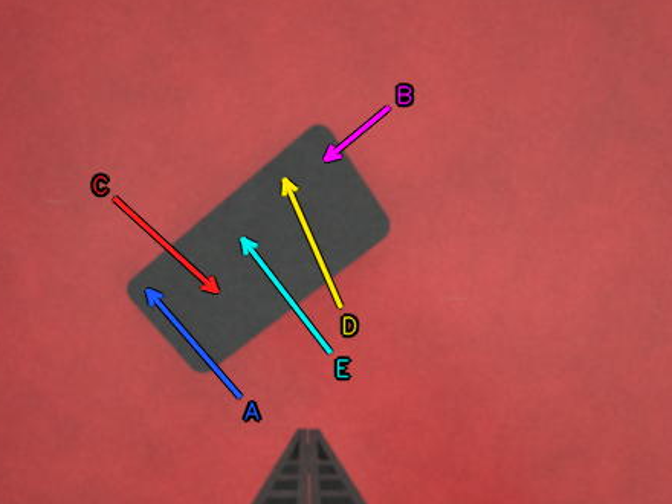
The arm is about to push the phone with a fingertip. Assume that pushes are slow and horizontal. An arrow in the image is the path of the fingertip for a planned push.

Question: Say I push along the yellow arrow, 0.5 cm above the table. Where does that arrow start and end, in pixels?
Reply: From [340, 306] to [285, 180]

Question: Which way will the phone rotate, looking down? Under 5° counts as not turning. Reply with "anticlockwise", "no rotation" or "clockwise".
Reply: anticlockwise
